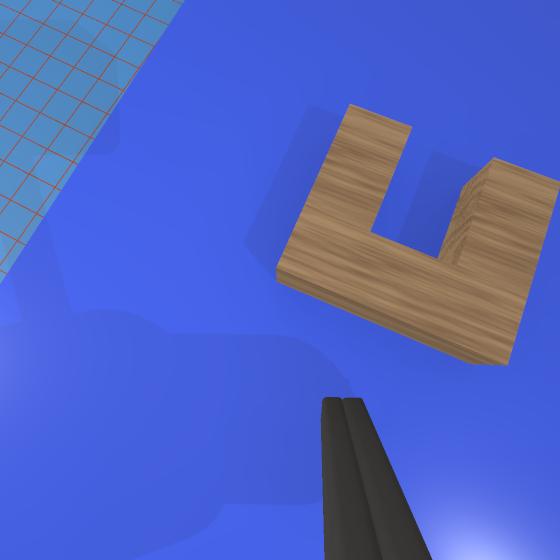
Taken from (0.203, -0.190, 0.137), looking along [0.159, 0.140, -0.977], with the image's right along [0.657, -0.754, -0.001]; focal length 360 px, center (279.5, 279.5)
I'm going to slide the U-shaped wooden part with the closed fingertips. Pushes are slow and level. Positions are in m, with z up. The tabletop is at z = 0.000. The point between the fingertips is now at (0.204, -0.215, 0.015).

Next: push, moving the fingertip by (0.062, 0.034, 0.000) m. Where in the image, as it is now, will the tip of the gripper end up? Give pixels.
(375, 206)

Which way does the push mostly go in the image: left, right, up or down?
up

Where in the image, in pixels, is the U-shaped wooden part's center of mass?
(407, 244)

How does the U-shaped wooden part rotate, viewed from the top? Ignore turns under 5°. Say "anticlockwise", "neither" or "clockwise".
clockwise
